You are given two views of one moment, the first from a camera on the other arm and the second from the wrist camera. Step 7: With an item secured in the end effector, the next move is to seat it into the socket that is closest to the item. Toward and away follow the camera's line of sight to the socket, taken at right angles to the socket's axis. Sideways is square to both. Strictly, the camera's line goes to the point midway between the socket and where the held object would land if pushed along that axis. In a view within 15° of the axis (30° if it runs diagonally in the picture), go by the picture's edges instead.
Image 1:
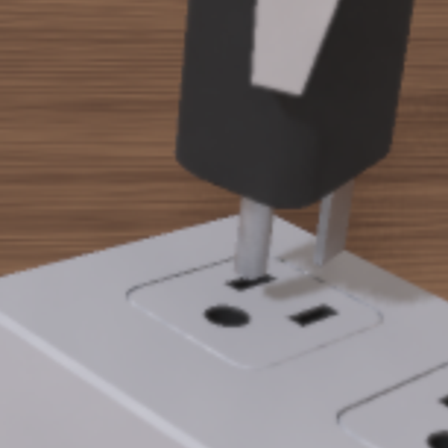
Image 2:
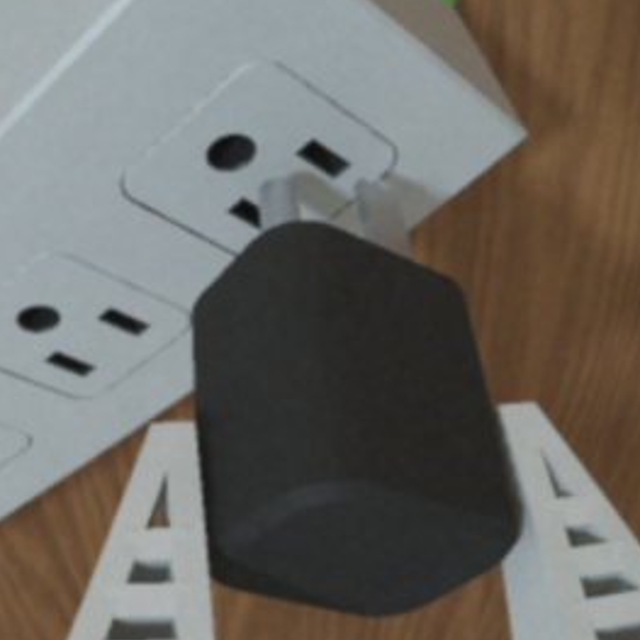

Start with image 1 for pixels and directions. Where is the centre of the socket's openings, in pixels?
(256, 306)
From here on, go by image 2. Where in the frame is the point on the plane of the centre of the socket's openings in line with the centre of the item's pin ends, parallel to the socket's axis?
(303, 175)
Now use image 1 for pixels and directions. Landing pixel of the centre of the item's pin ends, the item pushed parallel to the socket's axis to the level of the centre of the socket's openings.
(267, 290)
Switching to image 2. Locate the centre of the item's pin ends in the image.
(313, 205)
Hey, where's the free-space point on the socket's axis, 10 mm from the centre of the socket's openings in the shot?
(279, 229)
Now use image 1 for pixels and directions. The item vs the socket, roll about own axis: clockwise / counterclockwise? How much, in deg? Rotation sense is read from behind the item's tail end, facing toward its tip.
Counterclockwise, 11°
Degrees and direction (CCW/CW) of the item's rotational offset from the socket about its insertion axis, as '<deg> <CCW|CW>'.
11 CCW
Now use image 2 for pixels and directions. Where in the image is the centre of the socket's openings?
(262, 172)
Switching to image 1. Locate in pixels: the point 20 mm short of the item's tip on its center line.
(288, 132)
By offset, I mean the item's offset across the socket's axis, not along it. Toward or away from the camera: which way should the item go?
Toward the camera
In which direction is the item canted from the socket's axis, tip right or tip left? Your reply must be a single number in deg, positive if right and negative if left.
1
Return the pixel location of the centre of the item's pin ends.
(273, 256)
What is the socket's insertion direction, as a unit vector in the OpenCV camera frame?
[-0.17, 0.94, 0.30]
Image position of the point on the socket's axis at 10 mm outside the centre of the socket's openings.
(266, 241)
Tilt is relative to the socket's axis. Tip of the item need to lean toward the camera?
Yes
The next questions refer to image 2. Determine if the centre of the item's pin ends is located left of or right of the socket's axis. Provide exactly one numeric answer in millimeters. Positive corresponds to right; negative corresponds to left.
5
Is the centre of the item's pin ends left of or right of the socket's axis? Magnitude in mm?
Right, 5 mm
